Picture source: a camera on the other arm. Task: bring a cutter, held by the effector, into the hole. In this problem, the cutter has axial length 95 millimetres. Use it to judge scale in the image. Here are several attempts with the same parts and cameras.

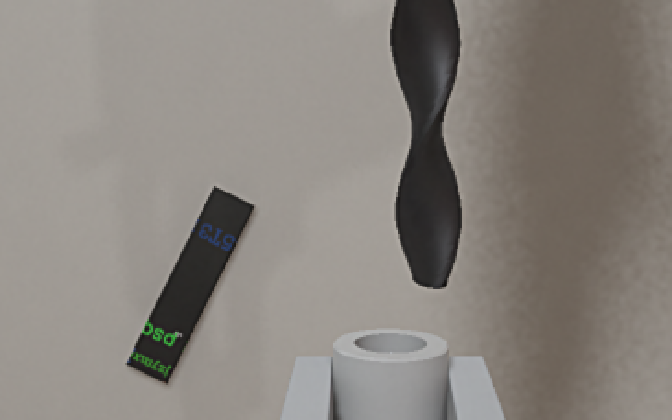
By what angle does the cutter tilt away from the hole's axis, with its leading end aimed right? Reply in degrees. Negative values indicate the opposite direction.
+2
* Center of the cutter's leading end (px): [429, 281]
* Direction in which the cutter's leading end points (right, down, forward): [0.03, 0.98, 0.21]

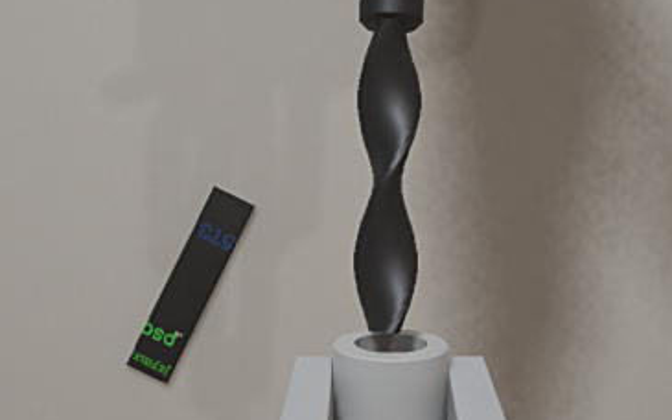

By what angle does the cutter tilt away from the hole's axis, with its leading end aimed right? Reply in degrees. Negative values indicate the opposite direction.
-1

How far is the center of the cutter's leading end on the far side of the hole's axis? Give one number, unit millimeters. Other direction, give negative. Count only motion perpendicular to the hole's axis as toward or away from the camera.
+2
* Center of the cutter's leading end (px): [384, 331]
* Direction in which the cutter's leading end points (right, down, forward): [-0.02, 1.00, -0.02]

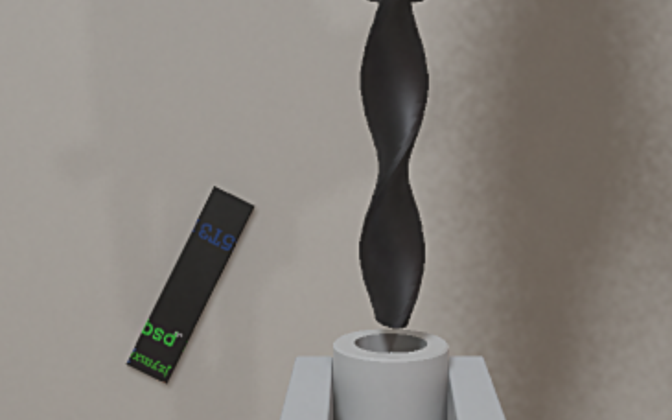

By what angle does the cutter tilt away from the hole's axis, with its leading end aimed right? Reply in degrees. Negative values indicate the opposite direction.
0

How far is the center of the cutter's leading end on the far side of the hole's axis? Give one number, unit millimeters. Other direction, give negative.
0
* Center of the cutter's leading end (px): [391, 320]
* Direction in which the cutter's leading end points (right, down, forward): [-0.01, 0.98, 0.18]
